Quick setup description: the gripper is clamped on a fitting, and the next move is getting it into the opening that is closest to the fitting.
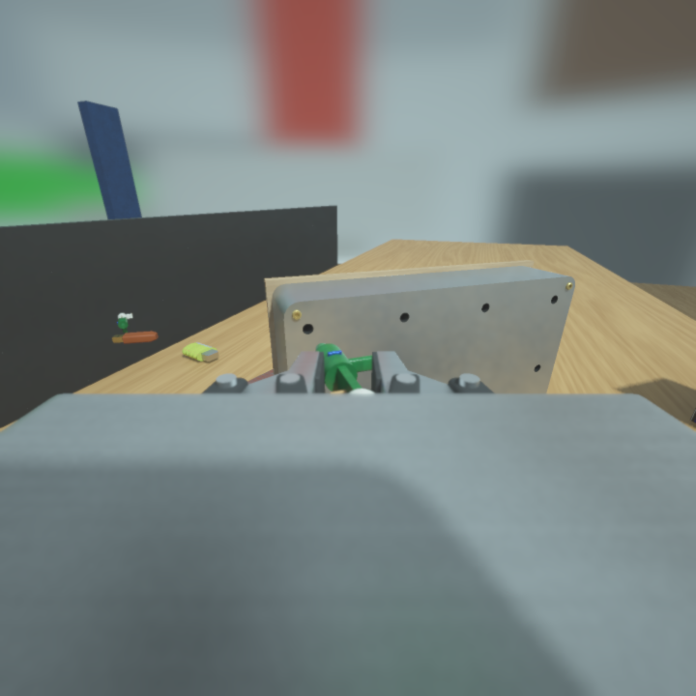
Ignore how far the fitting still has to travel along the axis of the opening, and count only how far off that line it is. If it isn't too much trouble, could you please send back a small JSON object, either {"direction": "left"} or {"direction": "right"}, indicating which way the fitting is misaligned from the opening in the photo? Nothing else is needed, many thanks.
{"direction": "left"}
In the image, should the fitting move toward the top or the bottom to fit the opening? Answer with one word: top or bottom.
bottom
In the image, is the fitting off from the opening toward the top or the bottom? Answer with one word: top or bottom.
top
